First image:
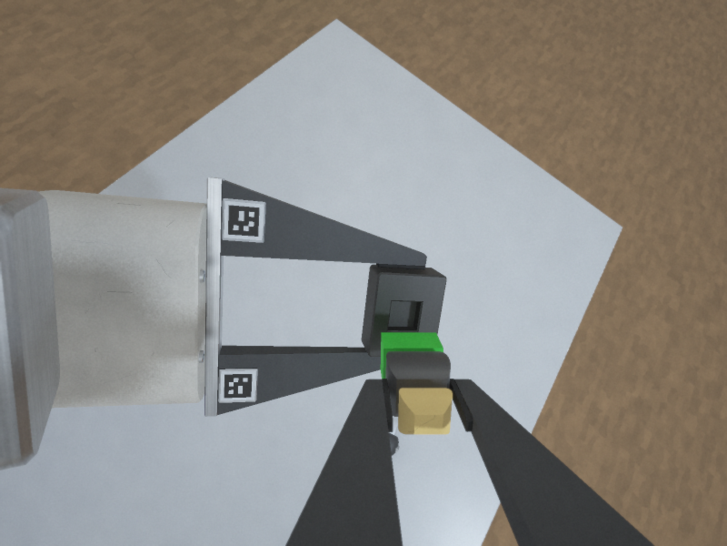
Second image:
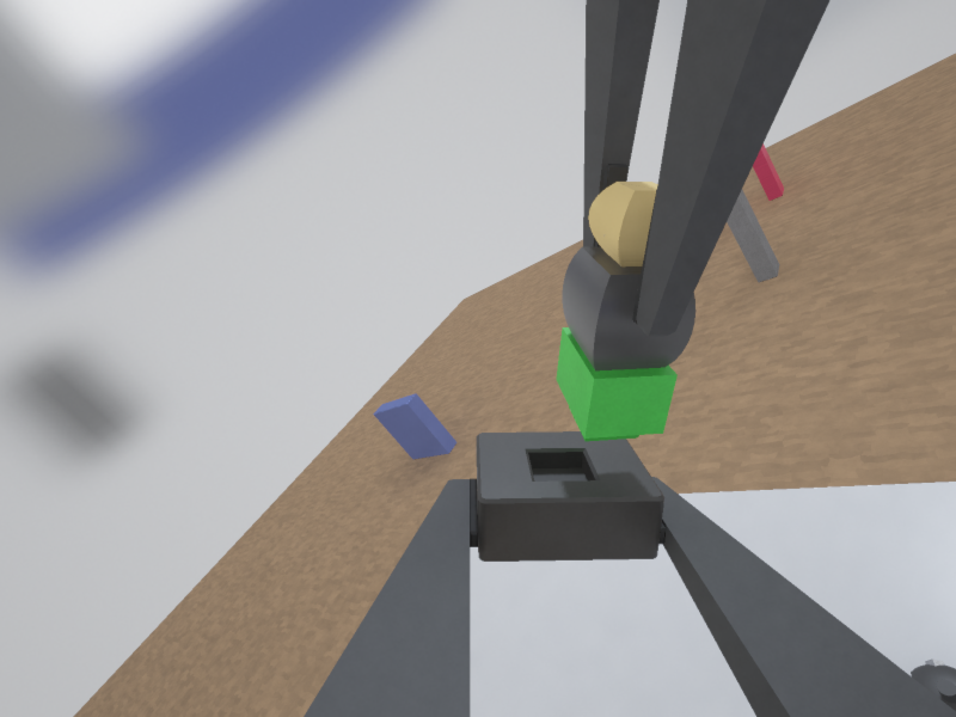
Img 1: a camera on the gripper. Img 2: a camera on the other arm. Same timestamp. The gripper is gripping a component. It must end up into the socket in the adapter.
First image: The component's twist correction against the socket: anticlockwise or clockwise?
The twist correction is clockwise.
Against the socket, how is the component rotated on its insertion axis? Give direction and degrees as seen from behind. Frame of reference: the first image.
Anticlockwise 6°
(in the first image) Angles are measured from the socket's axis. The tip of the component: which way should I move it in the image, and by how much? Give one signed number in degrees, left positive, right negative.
12°
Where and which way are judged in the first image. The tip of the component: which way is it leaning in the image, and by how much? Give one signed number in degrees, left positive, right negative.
-12°
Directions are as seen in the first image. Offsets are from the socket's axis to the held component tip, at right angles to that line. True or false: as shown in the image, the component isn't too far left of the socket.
False
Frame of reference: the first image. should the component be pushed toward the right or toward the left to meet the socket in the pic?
toward the right
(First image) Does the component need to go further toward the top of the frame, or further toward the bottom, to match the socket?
Further toward the top
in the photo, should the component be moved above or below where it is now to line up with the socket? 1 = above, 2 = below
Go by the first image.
1
